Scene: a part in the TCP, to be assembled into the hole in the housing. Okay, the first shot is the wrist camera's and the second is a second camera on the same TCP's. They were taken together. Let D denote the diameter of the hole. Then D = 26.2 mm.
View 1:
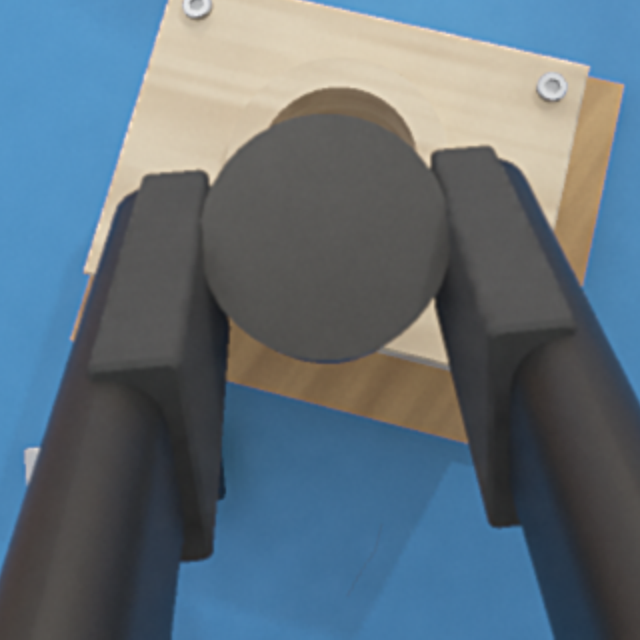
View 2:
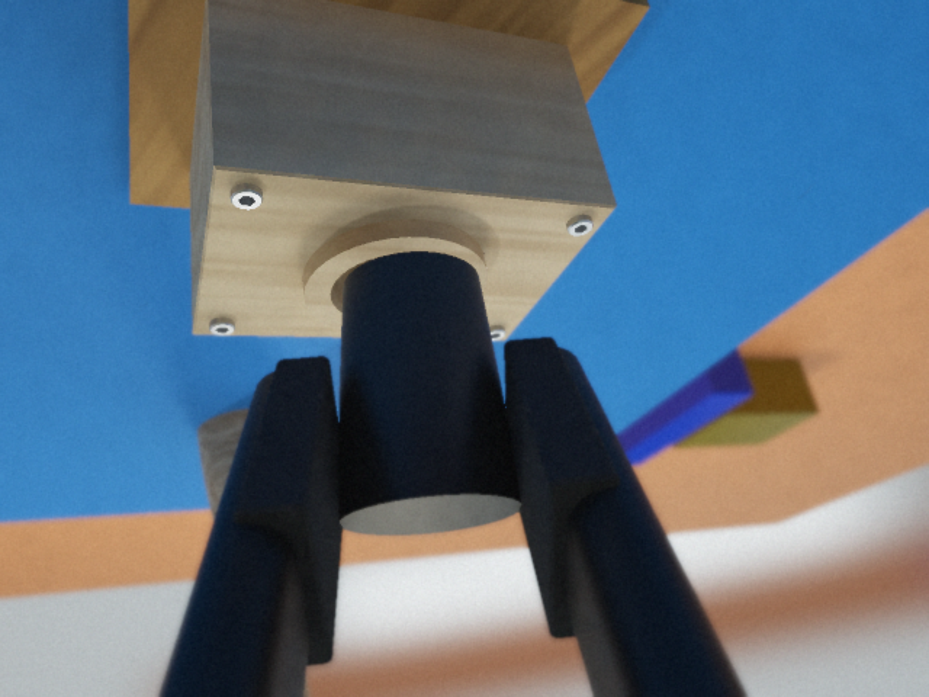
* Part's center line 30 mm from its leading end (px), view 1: (327, 247)
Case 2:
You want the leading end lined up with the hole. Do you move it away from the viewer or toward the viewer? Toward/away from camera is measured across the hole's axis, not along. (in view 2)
Away
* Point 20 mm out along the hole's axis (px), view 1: (328, 134)
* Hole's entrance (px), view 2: (397, 290)
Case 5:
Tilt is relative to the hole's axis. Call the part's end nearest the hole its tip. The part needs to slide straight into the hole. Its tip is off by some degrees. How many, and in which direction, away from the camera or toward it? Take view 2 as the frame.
2 degrees, toward the camera.
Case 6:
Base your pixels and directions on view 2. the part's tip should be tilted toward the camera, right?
no
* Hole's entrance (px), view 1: (337, 164)
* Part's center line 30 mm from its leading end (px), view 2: (426, 460)
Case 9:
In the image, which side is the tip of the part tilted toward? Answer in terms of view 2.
Right
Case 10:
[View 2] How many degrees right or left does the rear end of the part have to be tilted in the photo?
4° right.
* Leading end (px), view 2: (411, 286)
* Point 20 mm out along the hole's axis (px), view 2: (411, 382)
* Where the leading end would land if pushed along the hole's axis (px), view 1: (335, 289)
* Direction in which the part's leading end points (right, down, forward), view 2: [-0.10, -0.91, 0.40]
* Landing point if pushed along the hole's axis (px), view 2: (402, 230)
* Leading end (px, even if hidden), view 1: (330, 282)
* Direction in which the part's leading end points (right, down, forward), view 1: [-0.04, 0.26, 0.96]
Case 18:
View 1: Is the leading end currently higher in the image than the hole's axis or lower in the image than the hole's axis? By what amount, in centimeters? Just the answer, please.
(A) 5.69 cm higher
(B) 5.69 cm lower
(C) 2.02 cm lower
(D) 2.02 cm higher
C
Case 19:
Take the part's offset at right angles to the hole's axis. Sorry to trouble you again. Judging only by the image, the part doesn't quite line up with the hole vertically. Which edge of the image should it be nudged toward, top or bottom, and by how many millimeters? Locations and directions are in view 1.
Top, 20.2 mm
